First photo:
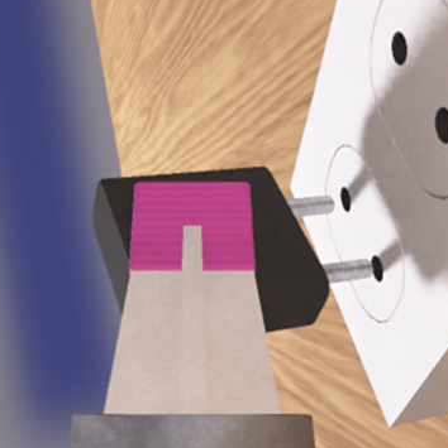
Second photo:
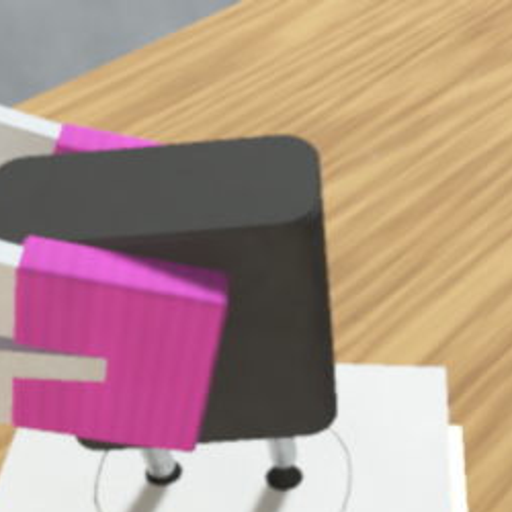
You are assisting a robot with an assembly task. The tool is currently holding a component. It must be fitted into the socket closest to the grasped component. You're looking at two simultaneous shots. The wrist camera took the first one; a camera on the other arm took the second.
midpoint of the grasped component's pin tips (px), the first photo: [349, 235]
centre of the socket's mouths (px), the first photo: [360, 233]
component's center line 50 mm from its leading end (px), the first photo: [131, 261]
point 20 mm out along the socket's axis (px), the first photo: [274, 249]
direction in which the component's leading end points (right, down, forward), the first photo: [0.93, -0.10, 0.36]
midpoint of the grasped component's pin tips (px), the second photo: [222, 462]
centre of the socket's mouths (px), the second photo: [223, 474]
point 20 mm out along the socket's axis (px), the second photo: [212, 376]
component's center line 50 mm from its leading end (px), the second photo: [153, 210]
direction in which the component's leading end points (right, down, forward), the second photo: [0.07, 0.52, 0.85]
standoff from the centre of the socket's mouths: 2.7 mm
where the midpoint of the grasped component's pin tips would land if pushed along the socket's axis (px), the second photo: [224, 474]
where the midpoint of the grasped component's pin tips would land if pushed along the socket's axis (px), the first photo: [360, 232]
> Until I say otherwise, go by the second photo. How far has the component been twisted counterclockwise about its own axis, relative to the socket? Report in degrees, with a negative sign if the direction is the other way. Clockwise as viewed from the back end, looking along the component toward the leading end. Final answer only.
5
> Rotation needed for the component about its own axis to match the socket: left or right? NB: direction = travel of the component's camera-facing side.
left
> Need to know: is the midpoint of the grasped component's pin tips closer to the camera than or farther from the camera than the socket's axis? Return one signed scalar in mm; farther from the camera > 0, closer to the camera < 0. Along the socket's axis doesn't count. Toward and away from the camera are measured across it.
0.0
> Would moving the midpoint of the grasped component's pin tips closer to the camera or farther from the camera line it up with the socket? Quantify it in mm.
0.0 mm
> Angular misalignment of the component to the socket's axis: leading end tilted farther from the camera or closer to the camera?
farther
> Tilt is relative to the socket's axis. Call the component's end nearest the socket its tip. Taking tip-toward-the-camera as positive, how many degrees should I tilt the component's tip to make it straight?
10 degrees
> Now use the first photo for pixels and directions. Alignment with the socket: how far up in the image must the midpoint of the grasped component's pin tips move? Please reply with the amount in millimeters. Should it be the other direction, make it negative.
0.0
